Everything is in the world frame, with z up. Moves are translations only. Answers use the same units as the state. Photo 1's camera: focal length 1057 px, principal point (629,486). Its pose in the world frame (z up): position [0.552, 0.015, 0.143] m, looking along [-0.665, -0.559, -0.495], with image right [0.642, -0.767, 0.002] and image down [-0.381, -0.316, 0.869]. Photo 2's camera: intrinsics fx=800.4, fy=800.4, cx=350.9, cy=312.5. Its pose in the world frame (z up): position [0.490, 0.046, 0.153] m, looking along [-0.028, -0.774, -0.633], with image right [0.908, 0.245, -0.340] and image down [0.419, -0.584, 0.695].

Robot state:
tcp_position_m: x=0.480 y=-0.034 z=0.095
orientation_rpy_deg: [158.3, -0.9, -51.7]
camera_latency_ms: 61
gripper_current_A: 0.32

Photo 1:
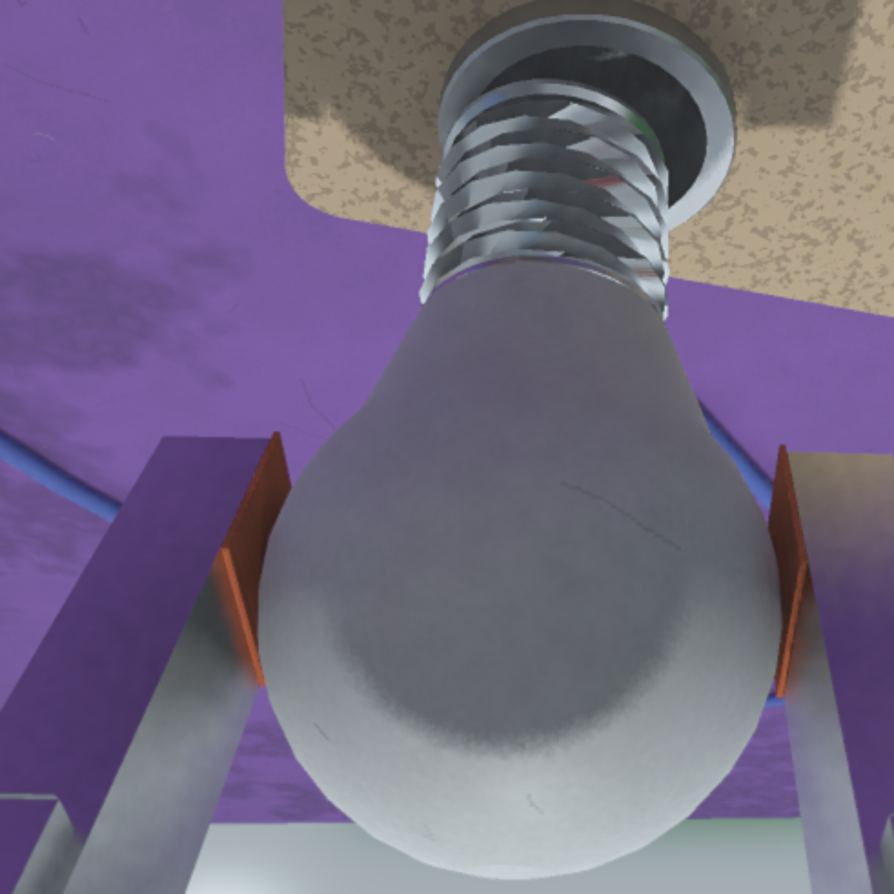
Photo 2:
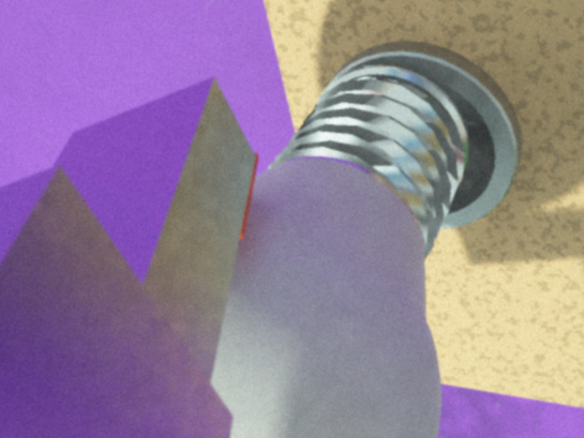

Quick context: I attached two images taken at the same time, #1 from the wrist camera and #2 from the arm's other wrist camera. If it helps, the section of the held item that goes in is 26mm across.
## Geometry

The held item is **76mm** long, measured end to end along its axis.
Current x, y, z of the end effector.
x=0.480 y=-0.034 z=0.095
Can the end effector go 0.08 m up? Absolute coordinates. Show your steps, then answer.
Now at x=0.480 y=-0.034 z=0.095
Move by x=0.000 y=0.000 z=0.080
x: 0.480 + 0.000 = 0.480
y: -0.034 + 0.000 = -0.034
z: 0.095 + 0.080 = 0.175
So: x=0.480 y=-0.034 z=0.175
